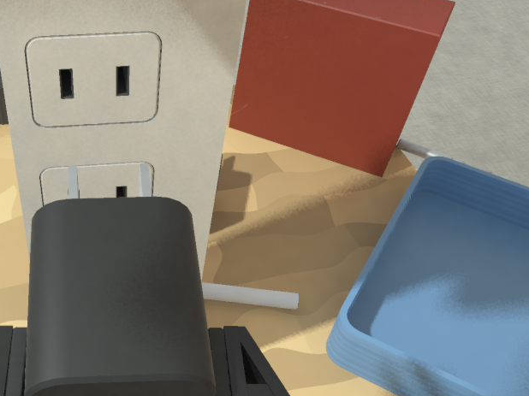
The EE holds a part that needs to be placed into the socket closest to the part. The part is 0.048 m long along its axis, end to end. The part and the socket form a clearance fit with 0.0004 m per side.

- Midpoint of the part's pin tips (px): (108, 175)
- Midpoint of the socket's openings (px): (94, 82)
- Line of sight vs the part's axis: 46 deg
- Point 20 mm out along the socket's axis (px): (102, 139)
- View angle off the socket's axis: 34 deg
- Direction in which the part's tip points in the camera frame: [-0.05, -0.82, 0.57]
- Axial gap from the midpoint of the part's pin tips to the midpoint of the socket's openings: 38.2 mm
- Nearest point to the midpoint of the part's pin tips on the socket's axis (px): (109, 200)
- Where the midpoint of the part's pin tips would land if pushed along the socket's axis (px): (93, 58)
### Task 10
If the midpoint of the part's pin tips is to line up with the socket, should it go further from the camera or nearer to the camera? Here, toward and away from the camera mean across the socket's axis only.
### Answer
Further
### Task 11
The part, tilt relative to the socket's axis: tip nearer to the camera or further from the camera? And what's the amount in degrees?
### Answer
Nearer, 4 deg
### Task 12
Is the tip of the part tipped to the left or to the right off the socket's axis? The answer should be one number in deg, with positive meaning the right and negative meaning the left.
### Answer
3
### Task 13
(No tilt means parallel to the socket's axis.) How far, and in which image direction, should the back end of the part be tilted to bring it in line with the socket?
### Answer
3° to the right
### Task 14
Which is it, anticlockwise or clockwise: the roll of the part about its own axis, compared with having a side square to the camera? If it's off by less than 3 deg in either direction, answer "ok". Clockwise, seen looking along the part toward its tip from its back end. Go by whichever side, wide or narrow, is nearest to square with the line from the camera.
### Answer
ok
